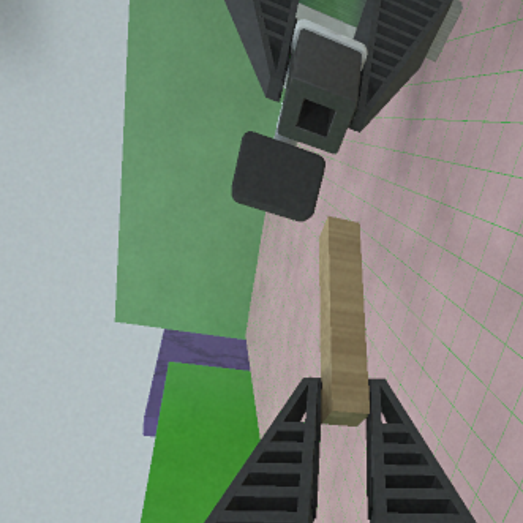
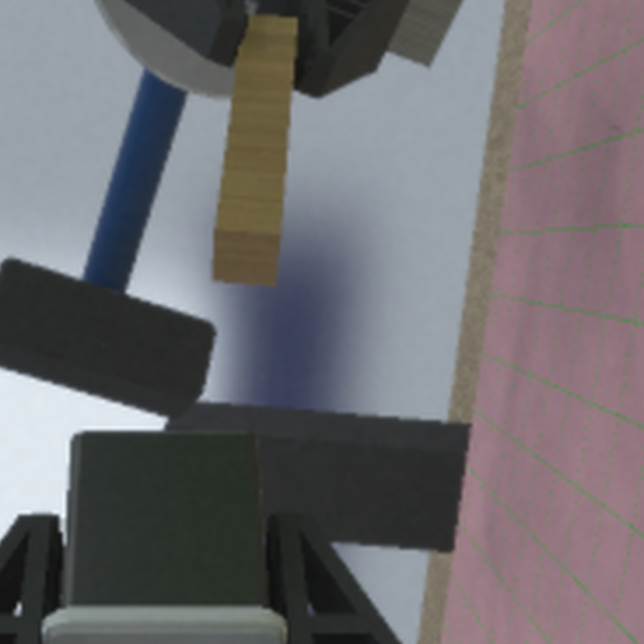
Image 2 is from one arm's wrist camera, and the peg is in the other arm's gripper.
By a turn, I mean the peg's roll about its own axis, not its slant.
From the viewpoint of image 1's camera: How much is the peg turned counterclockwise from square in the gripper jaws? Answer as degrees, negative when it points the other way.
-18

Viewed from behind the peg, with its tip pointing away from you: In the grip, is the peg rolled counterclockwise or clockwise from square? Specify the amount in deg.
18 degrees clockwise

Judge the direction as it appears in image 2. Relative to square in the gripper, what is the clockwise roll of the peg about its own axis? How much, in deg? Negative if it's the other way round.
-18
